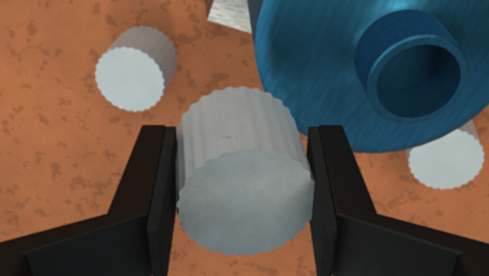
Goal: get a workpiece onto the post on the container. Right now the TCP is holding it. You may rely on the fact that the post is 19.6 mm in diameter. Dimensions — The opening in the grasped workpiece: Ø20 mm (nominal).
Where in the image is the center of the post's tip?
(418, 82)

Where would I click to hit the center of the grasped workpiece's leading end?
(236, 139)

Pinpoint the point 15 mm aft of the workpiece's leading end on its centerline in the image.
(244, 188)

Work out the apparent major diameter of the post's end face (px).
107 px

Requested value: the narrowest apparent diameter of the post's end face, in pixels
84 px

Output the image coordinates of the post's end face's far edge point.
(426, 122)

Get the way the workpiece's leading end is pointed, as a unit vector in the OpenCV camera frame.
[-0.11, -0.55, 0.83]

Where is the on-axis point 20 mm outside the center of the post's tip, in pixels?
(455, 144)

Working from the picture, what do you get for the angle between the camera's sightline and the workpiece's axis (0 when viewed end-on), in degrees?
36°

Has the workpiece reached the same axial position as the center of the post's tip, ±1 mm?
Yes

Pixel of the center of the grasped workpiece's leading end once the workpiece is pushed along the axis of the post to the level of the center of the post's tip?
(236, 136)
